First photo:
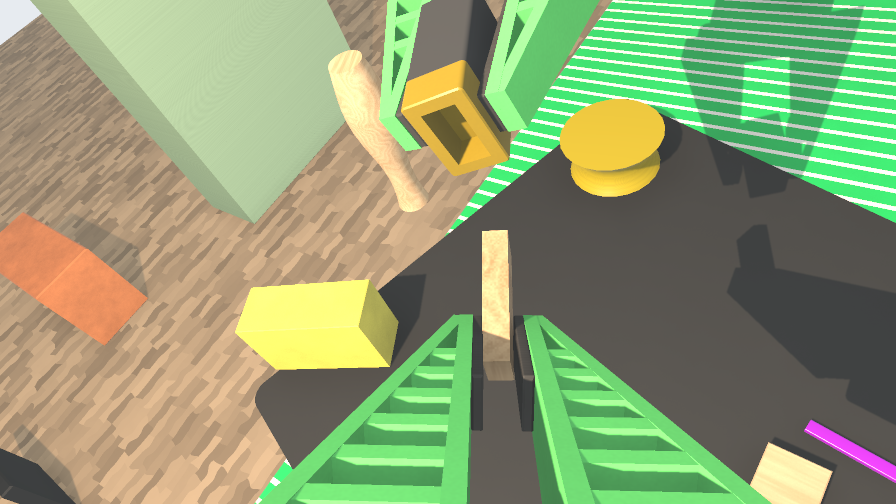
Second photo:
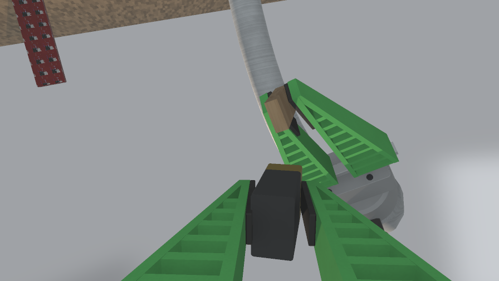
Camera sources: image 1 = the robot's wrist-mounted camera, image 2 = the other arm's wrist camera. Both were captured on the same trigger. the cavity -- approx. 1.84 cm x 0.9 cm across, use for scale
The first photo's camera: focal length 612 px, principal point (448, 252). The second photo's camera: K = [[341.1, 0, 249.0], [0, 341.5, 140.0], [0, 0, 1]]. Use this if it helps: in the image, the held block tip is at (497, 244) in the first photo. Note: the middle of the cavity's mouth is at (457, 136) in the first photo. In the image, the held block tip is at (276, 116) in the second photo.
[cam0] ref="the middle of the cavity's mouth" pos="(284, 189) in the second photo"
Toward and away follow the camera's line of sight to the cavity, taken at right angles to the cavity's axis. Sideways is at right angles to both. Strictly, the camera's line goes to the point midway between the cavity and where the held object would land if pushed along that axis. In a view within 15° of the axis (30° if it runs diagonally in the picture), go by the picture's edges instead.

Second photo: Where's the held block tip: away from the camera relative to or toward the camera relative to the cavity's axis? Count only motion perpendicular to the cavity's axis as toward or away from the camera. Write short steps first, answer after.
The second photo: leading end at (276, 116), cavity at (284, 189)
The first photo: leading end at (497, 244), cavity at (457, 136)
Let g be the gap along the axis, d the offset away from the second photo's camera, and s the offset to the right in the second photo
s ≈ -19.0 mm
In the second photo it looks 32.2 mm out along the axis: 0.38 g - 0.91 d - 0.14 s = 32.2
In the first photo it looks 27.6 mm out along the axis: 0.72 g - 0.37 d - 0.59 s = 27.6
Solving: g = 7.7 mm, d = -29.2 mm
So: toward
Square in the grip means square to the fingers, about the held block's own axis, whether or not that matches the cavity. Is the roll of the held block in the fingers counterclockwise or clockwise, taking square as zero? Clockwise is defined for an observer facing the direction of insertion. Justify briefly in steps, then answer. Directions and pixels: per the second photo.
Across its leading end, its midline runs from (270, 101) to (282, 131)
Square in the fingers, that would run from (268, 101) to (284, 130)
So it's rolled about 7° counterclockwise
So: counterclockwise
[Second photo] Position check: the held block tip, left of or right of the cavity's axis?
left
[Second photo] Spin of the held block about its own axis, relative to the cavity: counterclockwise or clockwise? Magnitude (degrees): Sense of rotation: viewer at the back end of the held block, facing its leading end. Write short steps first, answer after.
Across its leading end, its midline runs from (270, 101) to (282, 131)
Matched to the cavity, that would run from (276, 100) to (276, 132)
So it's rolled about 21° clockwise
So: clockwise, 21 degrees
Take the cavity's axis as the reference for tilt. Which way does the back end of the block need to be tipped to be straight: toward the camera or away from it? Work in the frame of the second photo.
The back end needs to be tipped away from the camera.
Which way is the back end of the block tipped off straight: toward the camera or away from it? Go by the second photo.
The back end is tipped toward the camera.
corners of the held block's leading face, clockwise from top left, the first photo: (482, 231), (507, 229), (511, 257), (488, 258)
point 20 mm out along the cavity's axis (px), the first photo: (449, 202)
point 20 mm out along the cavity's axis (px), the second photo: (288, 175)
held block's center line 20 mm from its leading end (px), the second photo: (282, 106)
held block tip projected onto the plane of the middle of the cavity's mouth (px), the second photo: (273, 119)
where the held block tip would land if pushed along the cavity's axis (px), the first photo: (498, 221)
